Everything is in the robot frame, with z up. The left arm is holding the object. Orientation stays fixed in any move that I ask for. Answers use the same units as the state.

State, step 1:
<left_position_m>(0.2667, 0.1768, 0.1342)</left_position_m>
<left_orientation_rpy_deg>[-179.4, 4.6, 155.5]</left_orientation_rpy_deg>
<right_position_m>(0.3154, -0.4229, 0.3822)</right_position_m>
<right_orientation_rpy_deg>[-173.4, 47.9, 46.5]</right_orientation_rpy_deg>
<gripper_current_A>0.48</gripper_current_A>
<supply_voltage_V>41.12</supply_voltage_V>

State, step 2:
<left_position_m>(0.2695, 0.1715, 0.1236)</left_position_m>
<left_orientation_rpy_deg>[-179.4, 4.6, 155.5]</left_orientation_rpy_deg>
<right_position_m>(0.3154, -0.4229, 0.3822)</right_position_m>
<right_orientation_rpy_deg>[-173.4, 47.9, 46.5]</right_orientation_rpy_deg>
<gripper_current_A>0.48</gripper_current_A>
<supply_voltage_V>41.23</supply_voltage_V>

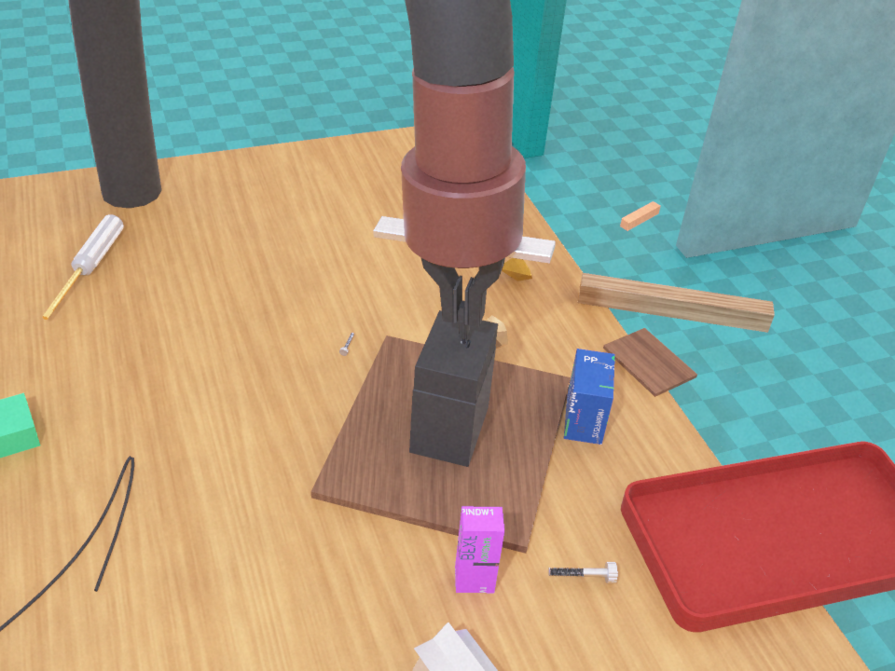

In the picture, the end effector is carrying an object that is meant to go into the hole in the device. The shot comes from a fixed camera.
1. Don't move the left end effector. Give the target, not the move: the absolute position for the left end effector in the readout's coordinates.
(0.2695, 0.1715, 0.1236)

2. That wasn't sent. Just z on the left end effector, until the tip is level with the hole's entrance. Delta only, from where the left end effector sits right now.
(0.0000, 0.0000, -0.0022)
